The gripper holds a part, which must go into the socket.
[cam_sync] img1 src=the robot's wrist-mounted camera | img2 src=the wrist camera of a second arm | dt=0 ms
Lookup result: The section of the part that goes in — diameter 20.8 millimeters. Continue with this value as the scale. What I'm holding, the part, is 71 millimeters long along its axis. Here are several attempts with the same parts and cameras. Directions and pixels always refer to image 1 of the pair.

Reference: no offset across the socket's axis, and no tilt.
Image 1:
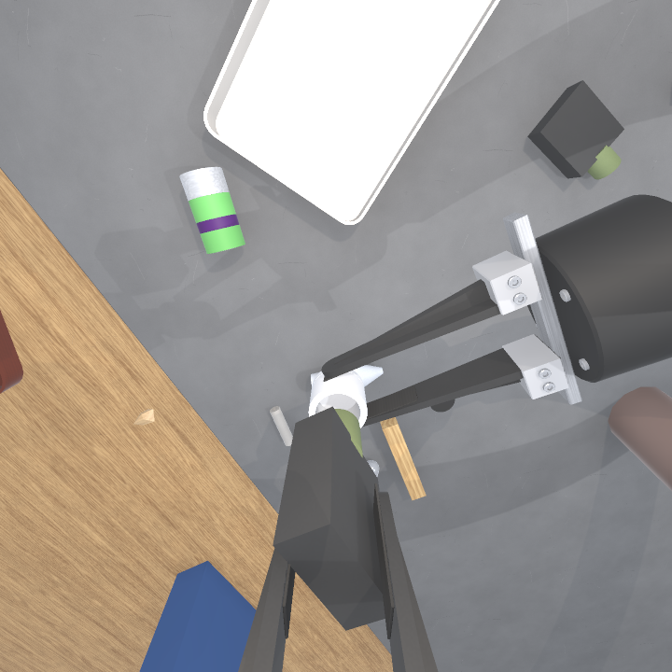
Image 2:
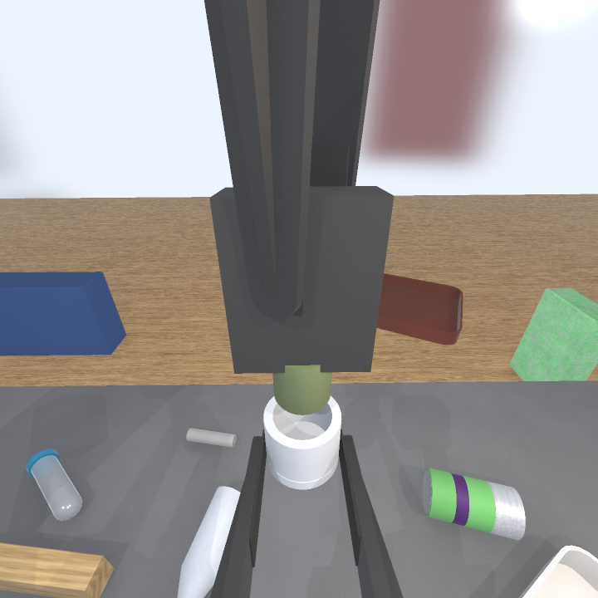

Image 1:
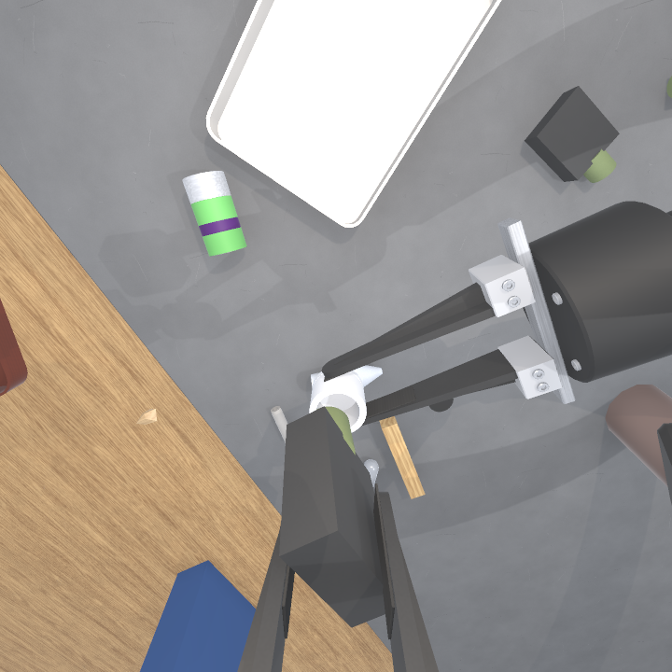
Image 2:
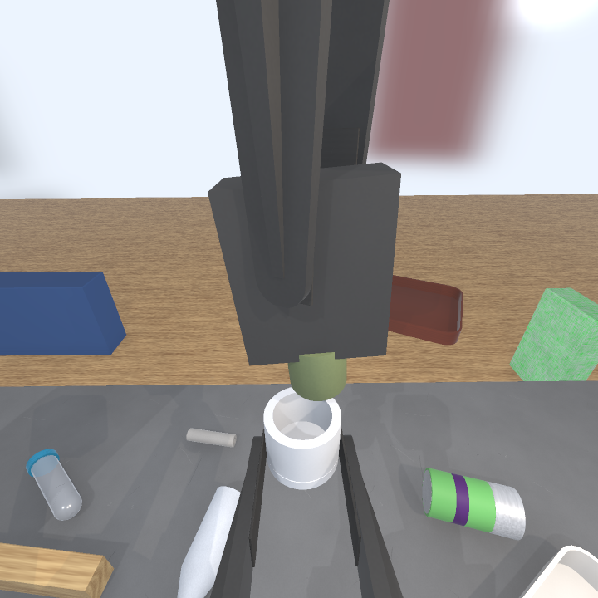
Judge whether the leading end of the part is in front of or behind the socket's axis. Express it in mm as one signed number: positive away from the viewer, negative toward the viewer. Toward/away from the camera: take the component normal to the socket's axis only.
-4.0
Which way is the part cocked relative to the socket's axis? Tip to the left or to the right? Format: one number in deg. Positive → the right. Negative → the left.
-6
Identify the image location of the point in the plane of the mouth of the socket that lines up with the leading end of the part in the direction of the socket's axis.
(328, 405)
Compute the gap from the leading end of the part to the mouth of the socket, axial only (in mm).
14.9

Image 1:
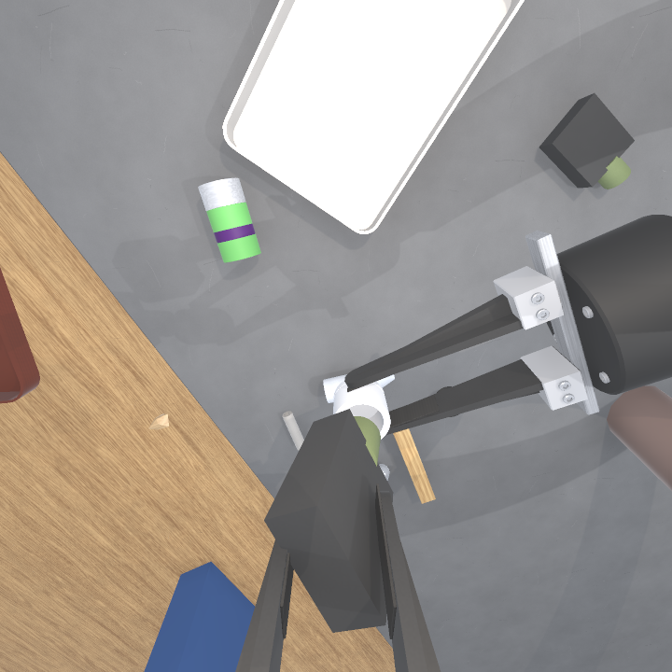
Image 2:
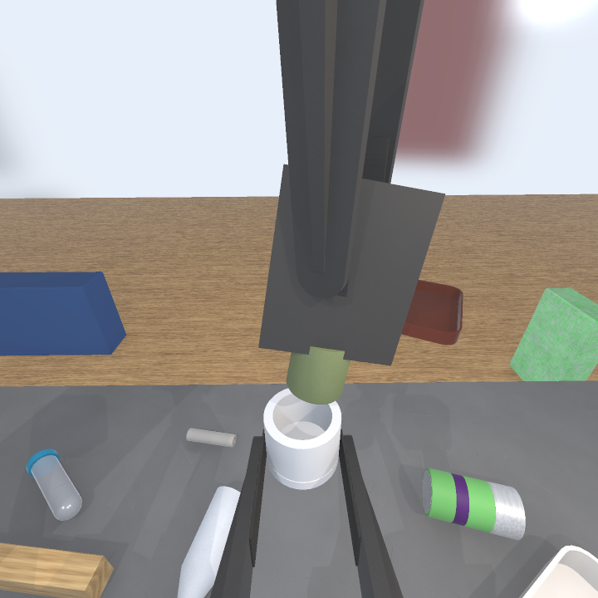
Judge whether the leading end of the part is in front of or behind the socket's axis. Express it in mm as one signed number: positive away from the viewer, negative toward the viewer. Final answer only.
-3.8
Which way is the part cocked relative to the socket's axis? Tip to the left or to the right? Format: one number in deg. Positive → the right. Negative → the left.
11
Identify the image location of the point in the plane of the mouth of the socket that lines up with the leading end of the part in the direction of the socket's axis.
(357, 417)
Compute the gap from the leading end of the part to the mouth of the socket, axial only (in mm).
13.8

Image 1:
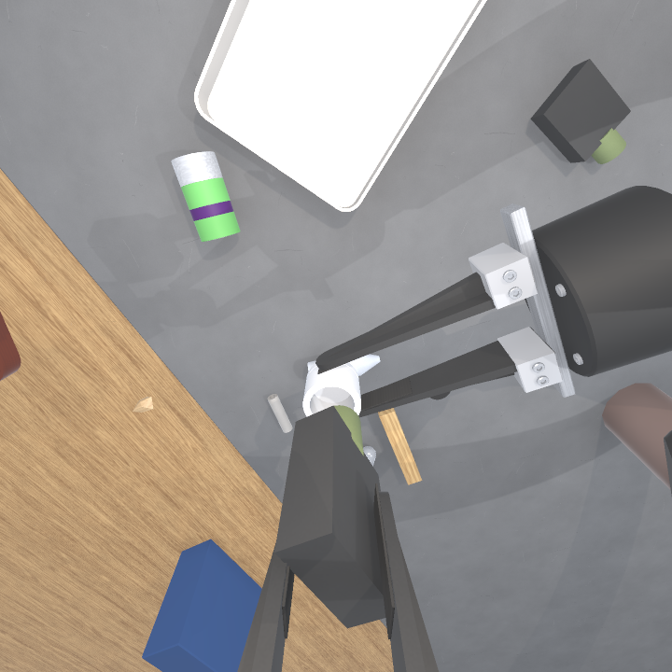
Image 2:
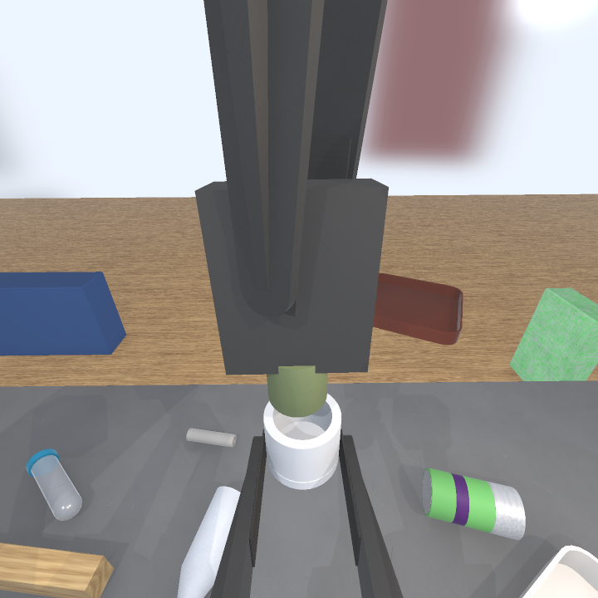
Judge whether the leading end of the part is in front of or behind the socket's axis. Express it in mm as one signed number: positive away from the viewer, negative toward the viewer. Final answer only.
0.1
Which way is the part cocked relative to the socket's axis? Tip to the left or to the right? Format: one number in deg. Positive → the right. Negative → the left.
0
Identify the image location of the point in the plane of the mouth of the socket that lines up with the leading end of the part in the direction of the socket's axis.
(338, 405)
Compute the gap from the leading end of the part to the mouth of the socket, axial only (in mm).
12.7

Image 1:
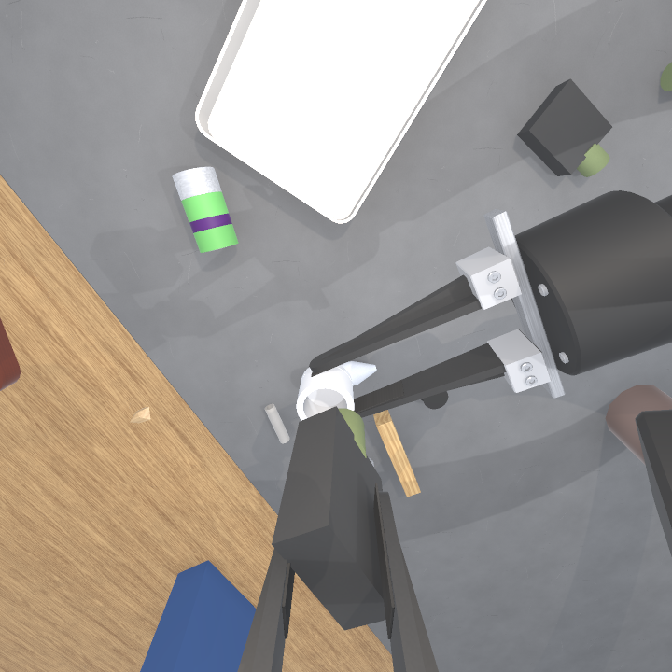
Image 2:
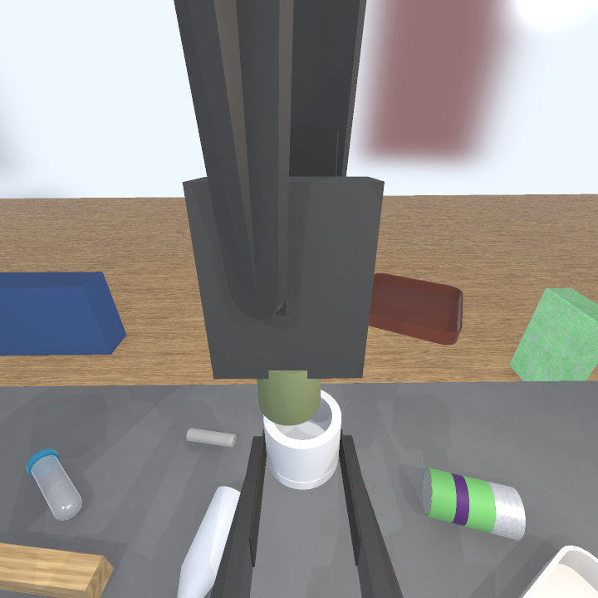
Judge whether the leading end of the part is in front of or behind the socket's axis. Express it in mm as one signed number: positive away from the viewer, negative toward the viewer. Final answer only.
0.3
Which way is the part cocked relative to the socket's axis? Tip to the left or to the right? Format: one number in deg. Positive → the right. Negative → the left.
2
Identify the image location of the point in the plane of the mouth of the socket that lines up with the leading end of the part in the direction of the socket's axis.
(342, 408)
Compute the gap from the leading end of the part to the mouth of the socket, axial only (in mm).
14.2

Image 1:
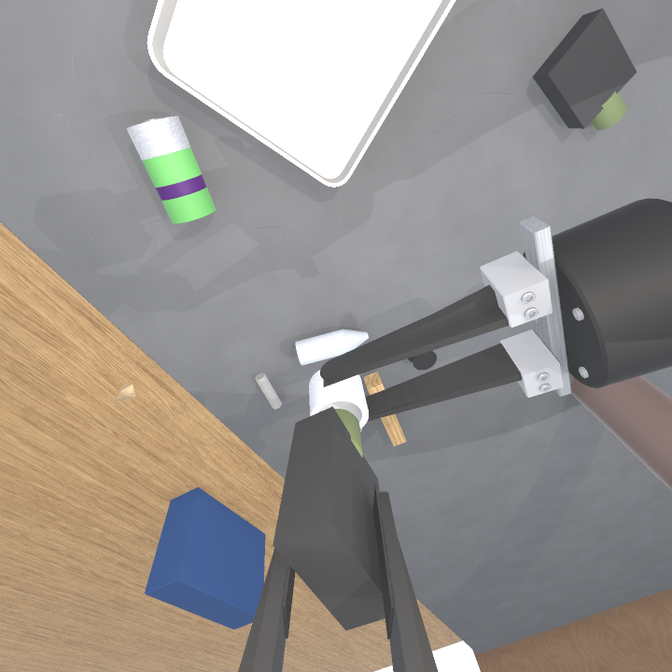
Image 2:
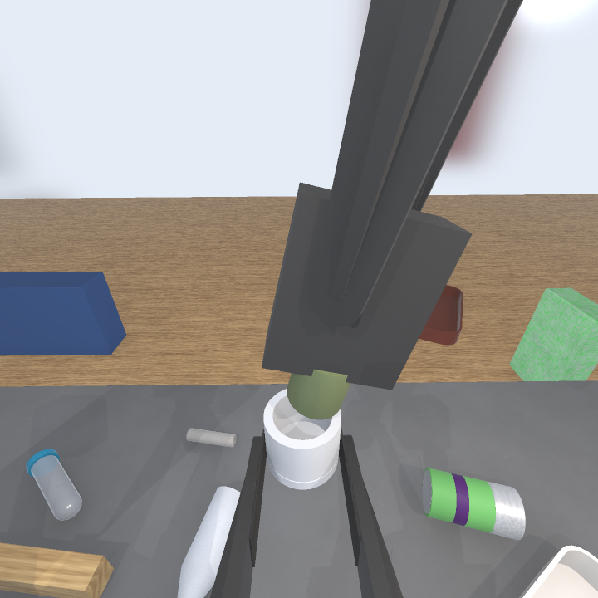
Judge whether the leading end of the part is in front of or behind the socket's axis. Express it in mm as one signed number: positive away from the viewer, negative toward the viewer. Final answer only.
-3.9
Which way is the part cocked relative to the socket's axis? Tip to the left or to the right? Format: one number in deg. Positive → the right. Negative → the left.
4
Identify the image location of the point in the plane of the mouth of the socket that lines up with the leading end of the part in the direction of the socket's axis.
(336, 412)
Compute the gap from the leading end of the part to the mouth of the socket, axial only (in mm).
8.8
